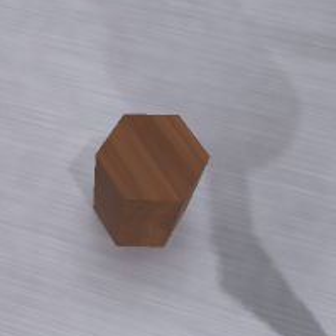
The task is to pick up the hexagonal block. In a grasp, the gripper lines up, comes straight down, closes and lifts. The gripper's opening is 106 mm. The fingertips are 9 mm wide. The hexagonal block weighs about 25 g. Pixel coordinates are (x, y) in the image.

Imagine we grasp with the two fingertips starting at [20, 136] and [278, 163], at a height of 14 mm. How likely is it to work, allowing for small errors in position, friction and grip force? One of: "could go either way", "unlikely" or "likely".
could go either way
